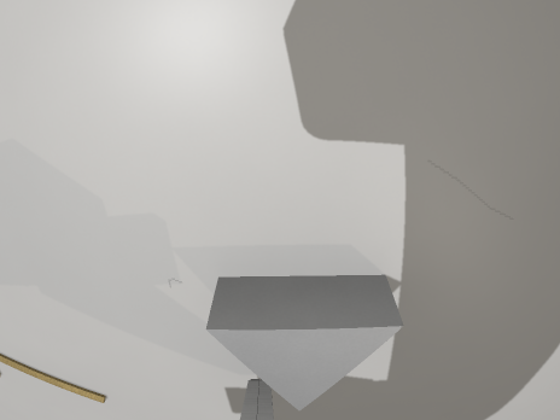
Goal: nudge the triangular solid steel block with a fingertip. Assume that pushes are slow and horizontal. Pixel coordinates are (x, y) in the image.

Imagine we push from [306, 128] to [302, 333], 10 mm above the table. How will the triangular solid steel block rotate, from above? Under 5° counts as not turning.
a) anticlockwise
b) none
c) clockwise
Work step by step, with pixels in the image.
In the image, it goes mostly down.
The center of mass is at [302, 335].
The push's line passes through the center of mass.
Pushing down, through the center of mass, slides it with almost no turn.
Answer: b
